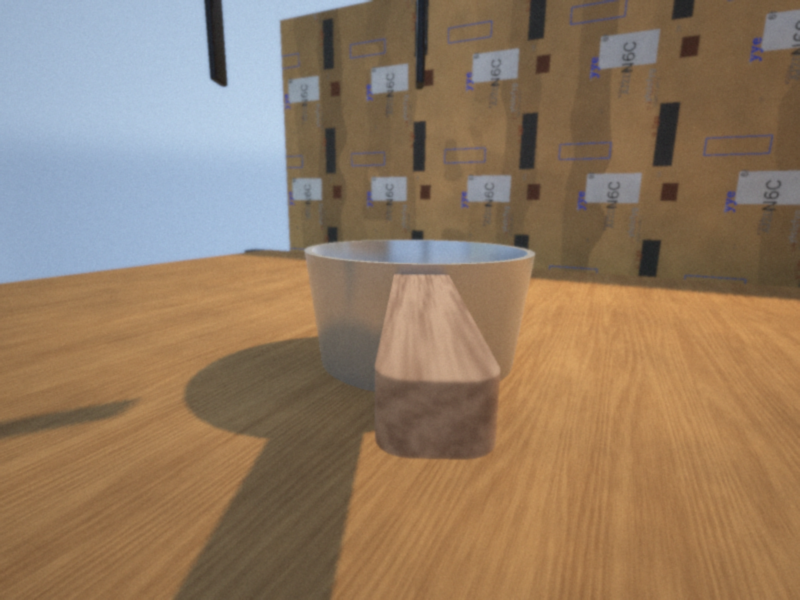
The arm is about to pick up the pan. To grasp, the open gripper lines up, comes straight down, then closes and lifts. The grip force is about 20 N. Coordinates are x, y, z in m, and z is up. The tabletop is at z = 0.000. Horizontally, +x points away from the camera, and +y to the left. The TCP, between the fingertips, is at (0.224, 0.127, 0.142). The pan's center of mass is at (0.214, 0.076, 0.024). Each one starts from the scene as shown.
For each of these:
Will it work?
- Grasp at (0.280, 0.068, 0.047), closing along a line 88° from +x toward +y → No.
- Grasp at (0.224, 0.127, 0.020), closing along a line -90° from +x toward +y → Yes.
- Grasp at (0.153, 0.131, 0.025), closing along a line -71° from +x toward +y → No.
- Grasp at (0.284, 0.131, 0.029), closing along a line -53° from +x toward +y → No.
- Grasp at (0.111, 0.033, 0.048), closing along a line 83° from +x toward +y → No.
